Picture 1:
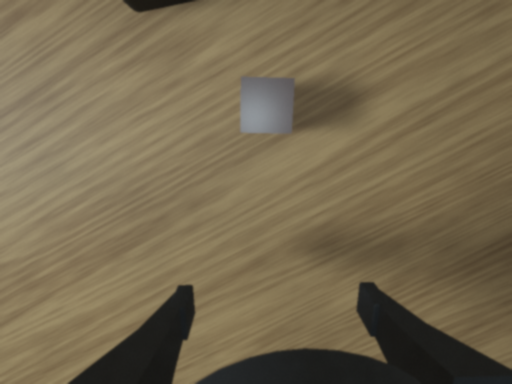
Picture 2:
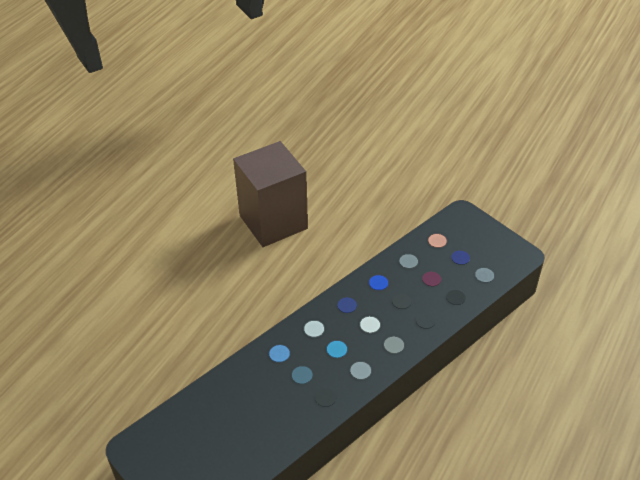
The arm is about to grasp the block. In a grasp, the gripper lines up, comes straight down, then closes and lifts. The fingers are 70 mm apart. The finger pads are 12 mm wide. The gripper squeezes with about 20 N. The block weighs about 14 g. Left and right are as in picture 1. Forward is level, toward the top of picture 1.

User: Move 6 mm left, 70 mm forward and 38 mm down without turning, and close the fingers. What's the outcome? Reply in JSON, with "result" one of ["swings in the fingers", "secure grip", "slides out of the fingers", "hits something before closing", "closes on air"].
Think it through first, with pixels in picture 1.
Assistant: Open fingertips: (189, 127) and (329, 126)
Their height above the table: 13 mm
Way in: clear.
The fingers overlap it by 20 mm from their tips.
Width at the pads: 21 mm
Once gripped, the pads press on it head-on.
Weight: about 14 g
Center of mass: (264, 107), 9 mm horizontally from the middle of where it's gripped
The pads can hold that.
Answer: {"result": "secure grip"}

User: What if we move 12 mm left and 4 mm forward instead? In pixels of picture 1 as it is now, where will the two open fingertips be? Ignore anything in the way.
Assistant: (165, 292) and (330, 289)
